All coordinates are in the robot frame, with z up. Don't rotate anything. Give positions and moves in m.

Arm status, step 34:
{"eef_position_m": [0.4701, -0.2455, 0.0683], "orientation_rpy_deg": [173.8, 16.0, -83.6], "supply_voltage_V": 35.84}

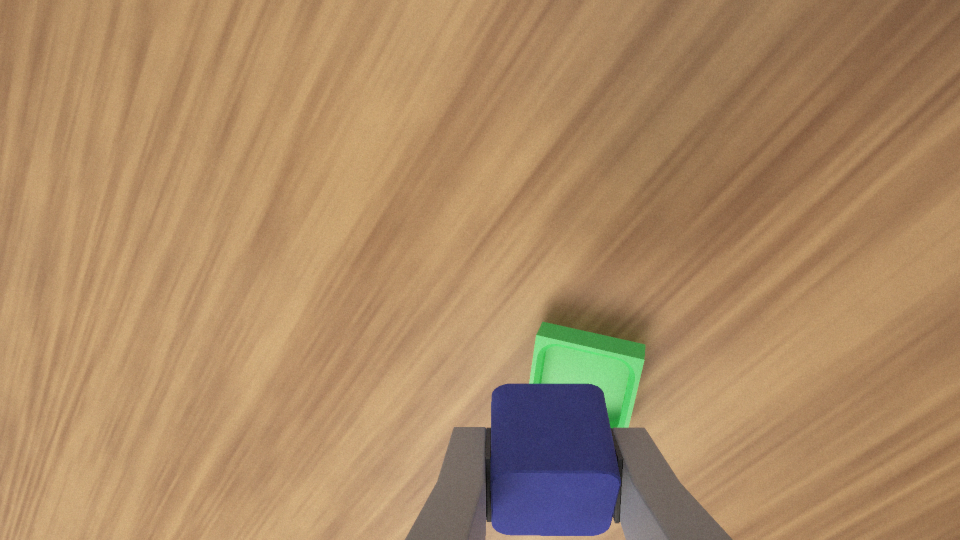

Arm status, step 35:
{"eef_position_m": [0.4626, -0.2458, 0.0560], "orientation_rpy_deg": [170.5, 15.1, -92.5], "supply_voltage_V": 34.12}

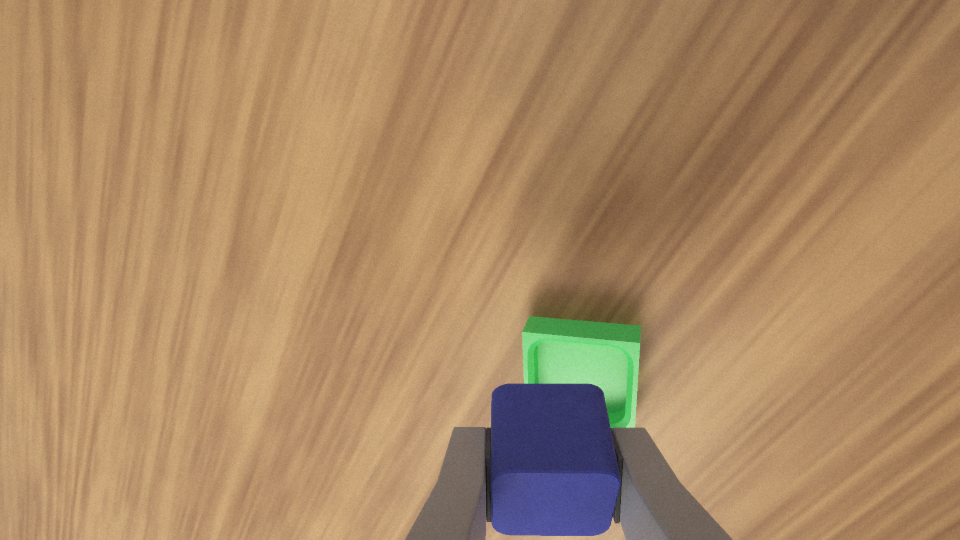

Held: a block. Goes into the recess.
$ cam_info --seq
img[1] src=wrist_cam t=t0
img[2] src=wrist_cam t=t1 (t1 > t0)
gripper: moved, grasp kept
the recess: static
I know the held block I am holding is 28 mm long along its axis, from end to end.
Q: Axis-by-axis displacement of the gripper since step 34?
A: [-0.0075, -0.0003, -0.0123]
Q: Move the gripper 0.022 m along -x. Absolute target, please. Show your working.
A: Now at [0.4626, -0.2458, 0.0560]
Move by [-0.0220, 0.0000, 0.0000]
x: 0.4626 - 0.0220 = 0.4406
y: -0.2458 + 0.0000 = -0.2458
z: 0.0560 + 0.0000 = 0.0560
Final answer: [0.4406, -0.2458, 0.0560]
